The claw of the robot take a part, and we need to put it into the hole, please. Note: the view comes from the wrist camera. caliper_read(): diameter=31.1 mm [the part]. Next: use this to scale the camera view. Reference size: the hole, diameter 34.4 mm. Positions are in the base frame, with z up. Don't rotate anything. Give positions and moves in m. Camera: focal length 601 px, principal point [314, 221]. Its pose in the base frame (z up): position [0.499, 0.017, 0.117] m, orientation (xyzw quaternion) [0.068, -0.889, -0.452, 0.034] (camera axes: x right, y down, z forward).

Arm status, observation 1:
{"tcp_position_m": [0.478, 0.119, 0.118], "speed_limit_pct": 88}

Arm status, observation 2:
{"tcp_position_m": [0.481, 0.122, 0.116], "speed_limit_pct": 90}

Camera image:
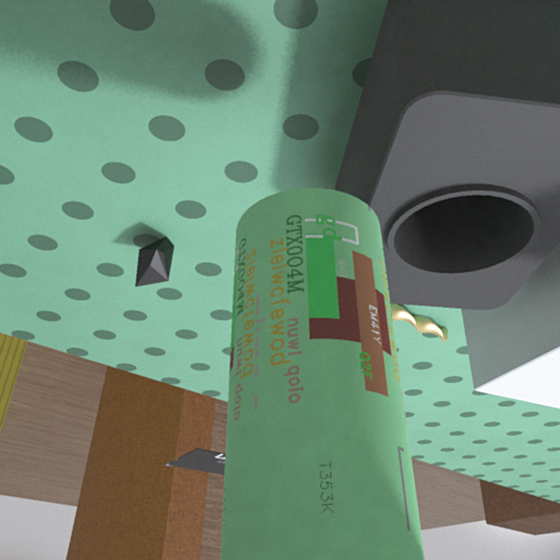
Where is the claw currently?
[0.481, 0.122, 0.116]
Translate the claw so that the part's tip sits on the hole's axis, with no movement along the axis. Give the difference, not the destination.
[-0.041, 0.011, 0.000]
